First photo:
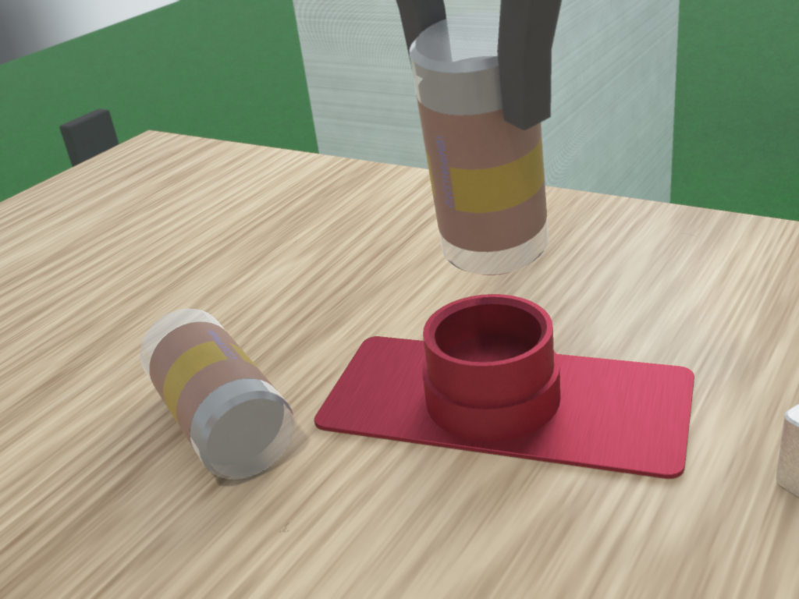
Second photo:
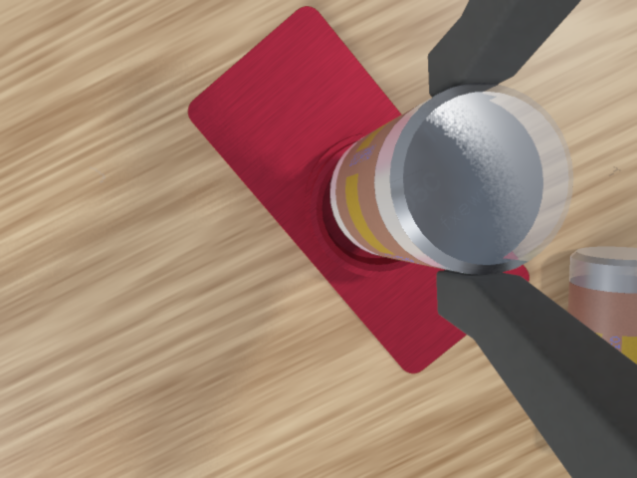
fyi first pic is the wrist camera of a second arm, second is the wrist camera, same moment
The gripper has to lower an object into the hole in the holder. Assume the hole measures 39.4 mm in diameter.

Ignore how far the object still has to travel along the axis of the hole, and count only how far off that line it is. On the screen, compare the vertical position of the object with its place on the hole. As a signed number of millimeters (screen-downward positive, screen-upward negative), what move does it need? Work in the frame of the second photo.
+7.9 mm

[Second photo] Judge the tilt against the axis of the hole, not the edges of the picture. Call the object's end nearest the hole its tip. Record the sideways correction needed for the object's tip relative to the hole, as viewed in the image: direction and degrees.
Right, 7°

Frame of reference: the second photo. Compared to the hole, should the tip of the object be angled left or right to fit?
Right.

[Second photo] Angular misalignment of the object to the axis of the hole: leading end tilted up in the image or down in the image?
Down

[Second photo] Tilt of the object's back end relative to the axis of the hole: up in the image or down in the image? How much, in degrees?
Up, 6 deg
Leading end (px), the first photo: (495, 245)
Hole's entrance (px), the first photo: (487, 327)
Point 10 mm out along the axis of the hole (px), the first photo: (485, 304)
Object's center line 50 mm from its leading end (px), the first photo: (479, 115)
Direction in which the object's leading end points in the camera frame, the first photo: [0.16, 0.75, 0.64]
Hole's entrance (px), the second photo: (380, 208)
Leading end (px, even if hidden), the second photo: (391, 193)
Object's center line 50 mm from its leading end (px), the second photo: (444, 185)
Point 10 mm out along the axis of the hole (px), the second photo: (383, 211)
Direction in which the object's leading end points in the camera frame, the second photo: [-0.14, -0.02, 0.99]
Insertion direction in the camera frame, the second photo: [-0.02, -0.14, 0.99]
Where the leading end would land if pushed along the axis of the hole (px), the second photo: (378, 185)
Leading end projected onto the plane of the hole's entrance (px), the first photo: (501, 336)

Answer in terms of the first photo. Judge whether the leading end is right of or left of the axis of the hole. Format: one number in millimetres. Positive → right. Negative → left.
4.8

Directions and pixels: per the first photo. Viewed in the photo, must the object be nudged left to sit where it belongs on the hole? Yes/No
Yes

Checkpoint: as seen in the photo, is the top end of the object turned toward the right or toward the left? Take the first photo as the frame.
left

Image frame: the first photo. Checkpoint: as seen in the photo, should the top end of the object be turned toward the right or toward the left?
right

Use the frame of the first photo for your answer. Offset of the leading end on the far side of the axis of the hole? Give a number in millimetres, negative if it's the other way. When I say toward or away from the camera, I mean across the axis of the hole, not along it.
-6.2

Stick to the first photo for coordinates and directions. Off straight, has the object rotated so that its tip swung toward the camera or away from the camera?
Away from the camera

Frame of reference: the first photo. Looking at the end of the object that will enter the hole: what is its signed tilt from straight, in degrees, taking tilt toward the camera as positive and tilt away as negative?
-9°
